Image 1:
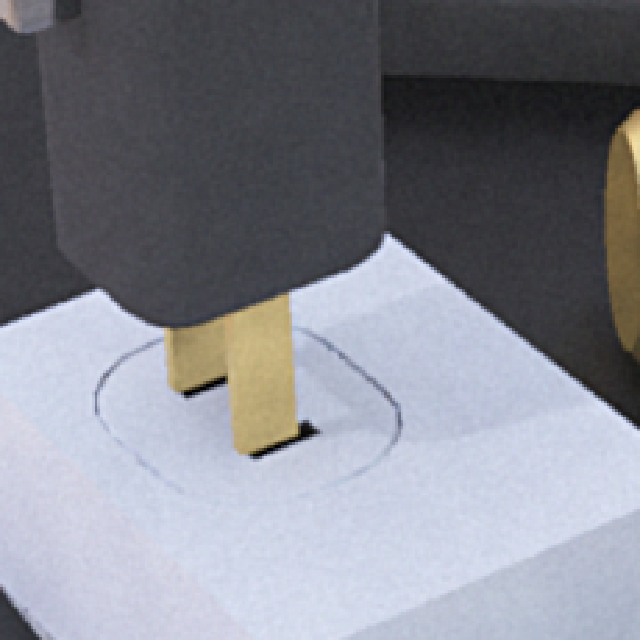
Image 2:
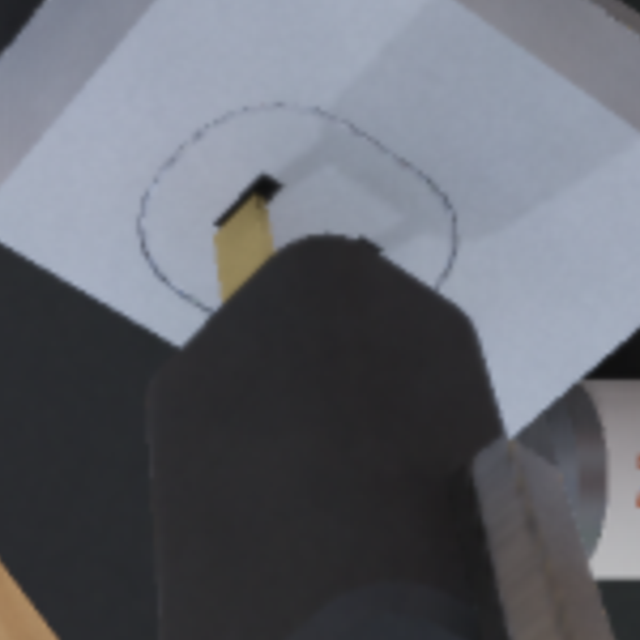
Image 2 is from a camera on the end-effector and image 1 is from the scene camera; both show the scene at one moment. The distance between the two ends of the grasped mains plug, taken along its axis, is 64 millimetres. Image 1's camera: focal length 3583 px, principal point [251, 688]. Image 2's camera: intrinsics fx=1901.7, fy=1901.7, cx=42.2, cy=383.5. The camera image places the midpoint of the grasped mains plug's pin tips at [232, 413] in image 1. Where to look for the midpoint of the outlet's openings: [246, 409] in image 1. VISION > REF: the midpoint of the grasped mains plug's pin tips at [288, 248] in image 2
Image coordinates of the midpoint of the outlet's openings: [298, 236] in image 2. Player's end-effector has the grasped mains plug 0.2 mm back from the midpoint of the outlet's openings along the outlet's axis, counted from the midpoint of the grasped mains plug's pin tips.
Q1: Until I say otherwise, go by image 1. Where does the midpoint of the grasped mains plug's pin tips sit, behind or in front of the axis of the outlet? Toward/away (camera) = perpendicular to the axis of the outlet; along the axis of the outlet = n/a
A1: In front
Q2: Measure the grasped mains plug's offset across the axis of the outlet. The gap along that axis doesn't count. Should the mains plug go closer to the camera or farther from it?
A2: Farther
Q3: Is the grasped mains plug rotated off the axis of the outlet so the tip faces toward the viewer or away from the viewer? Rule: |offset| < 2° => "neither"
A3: neither
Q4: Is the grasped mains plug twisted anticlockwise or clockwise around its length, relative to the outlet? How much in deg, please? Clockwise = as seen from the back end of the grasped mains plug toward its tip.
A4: 1° clockwise
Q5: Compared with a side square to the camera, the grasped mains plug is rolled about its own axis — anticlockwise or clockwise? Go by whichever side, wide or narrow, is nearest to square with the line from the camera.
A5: Anticlockwise
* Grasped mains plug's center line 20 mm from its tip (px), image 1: [220, 236]
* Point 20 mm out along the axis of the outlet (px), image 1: [232, 233]
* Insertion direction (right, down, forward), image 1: [0.07, 0.77, 0.63]
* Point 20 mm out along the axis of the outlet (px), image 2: [317, 361]
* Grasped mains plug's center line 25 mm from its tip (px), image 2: [315, 408]
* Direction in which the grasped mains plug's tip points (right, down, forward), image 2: [0.00, -0.62, 0.78]
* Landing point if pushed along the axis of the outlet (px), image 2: [288, 247]
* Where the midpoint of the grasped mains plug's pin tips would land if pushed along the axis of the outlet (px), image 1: [232, 415]
